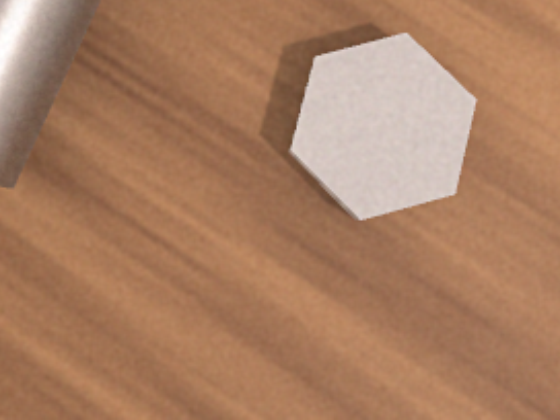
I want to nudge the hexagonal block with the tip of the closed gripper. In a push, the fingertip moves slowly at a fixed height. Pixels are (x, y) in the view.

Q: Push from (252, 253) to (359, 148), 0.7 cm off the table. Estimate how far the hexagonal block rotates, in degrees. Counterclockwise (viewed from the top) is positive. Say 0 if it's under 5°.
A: 0
